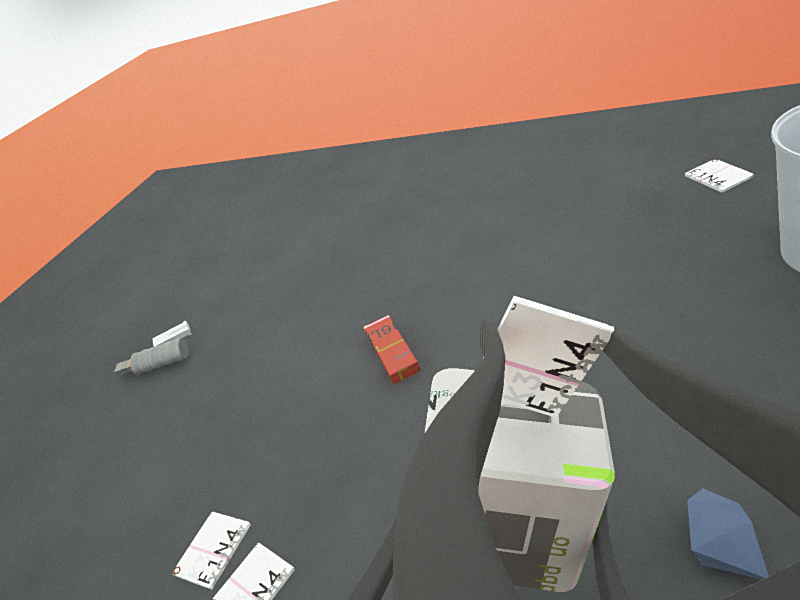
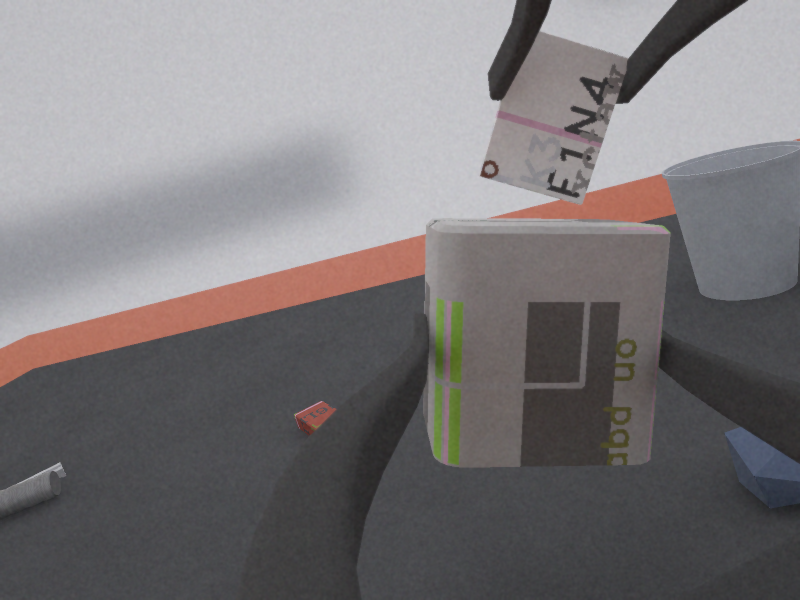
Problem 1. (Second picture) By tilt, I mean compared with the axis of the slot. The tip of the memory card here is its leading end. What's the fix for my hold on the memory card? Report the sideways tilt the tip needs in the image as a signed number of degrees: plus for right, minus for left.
15°
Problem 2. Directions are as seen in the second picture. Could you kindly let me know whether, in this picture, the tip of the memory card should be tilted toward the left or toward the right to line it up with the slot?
The tip should be tilted toward the right.
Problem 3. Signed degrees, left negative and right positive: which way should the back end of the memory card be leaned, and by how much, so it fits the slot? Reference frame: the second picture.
-15°
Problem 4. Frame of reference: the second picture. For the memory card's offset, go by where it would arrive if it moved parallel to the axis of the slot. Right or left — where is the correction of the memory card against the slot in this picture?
Left
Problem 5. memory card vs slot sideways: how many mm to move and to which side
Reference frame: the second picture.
2.5 mm, left
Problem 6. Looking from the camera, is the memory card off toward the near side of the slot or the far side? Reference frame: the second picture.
Near side
